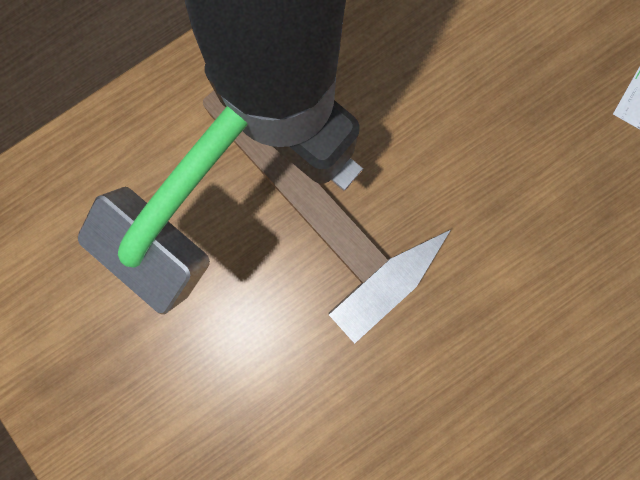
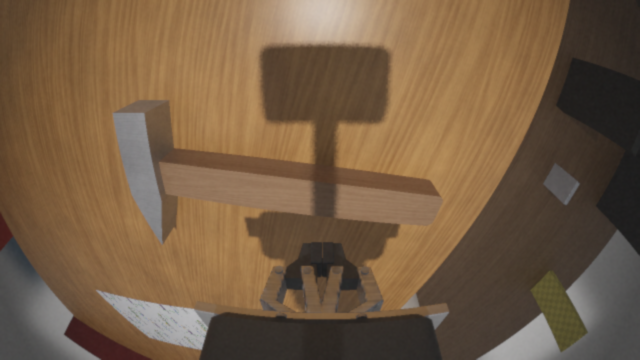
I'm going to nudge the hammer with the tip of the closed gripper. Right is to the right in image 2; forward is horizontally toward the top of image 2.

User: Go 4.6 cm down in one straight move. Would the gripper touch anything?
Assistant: Yes
